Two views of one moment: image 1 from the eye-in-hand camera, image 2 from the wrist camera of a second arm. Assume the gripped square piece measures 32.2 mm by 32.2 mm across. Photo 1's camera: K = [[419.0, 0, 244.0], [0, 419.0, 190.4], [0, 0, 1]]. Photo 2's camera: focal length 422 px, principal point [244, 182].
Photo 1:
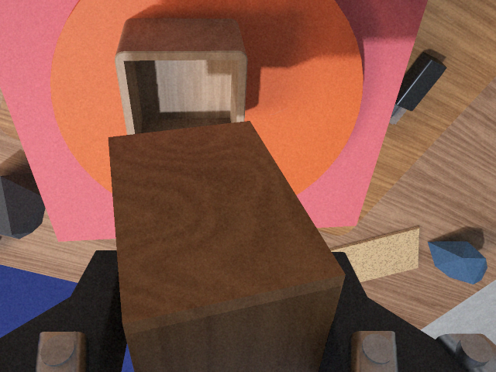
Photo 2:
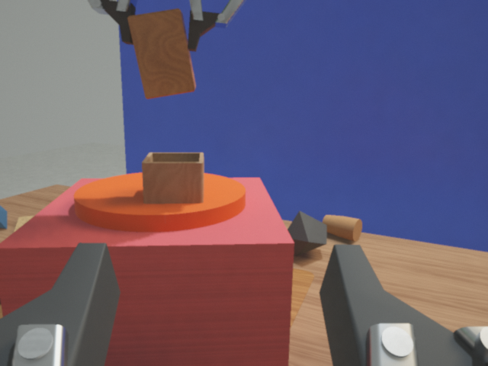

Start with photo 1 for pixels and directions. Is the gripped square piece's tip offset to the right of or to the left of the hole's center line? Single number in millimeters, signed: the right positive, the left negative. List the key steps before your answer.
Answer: Tip at [185, 182], hole at [185, 110]
Gap along the axis ≈ 45.2 mm
Pushed straight in, it lands at [184, 94]
Its miss has a component of 0.7 px to the left
Scale that way ≈ 3.01 px/mm
Offset = 0.7 / 3.01 = 0.2 mm
Final answer: -0.2
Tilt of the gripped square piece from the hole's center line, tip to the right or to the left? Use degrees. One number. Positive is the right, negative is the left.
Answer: -10
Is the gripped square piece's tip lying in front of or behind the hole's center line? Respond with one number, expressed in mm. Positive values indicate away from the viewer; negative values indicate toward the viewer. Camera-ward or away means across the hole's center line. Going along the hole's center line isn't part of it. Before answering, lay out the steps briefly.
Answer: Photo 1: tip at [185, 182], hole at [185, 110]
Photo 2: tip at [172, 93], hole at [174, 157]
Let g be the gap along the axis, d the offset away from photo 1's camera, and s the offset to the right in photo 1
s ≈ -0.2 mm
In photo 1 it looks 17.9 mm out along the axis: 0.51 g + 0.86 d = 17.9
In photo 2 it looks 43.4 mm out along the axis: 0.98 g + 0.18 d + 0.02 s = 43.4
Solving: g = 45.4 mm, d = -6.1 mm
Final answer: -6.1
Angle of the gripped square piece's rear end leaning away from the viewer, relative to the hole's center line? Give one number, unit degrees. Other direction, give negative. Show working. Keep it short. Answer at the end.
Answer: If it were straight, the gripped square piece would be seen about 40° from end-on
It's seen about 37° from end-on
Its rear end leans 40 - 37 = 3° toward the viewer, so its tip points away from the viewer
Final answer: -3
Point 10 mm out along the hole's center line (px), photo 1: [185, 126]
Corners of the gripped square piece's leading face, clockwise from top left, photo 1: [113, 138], [244, 123], [241, 217], [131, 236]
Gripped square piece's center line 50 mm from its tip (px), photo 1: [239, 362]
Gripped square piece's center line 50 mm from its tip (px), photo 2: [156, 14]
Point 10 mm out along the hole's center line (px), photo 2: [174, 143]
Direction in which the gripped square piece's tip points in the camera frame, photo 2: [0.15, 0.94, 0.31]
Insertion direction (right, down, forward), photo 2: [-0.02, 0.97, 0.24]
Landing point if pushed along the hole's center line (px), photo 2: [174, 158]
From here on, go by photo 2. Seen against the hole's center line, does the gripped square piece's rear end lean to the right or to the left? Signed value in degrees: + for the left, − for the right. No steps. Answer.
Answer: 10
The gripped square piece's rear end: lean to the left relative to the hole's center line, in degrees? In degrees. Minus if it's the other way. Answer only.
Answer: 10
